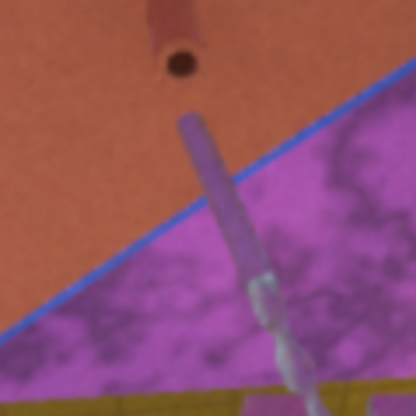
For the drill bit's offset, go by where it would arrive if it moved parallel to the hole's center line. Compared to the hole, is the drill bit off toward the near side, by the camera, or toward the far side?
Toward the far side, 3.5 mm.
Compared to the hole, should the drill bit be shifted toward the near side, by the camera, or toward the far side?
Toward the near side, 3.5 mm.
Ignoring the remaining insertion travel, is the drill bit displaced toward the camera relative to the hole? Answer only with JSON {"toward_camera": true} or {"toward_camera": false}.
{"toward_camera": false}
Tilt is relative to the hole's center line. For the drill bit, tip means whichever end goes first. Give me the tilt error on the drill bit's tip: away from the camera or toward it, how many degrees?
Toward the camera, 13°
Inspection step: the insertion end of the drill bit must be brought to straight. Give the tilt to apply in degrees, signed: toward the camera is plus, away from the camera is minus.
-13°
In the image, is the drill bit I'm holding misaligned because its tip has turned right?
No
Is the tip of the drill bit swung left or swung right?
It's swung left.
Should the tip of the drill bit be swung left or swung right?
It should be swung right.
